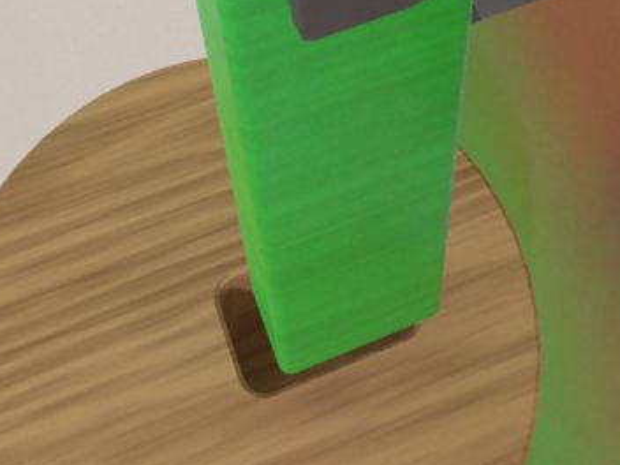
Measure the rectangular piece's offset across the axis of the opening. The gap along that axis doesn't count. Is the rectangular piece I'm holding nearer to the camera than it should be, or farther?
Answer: It's nearer than it should be.
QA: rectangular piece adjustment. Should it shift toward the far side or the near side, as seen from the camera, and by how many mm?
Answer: Far side, 3.2 mm
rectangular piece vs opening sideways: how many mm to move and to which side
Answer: 5.6 mm, left
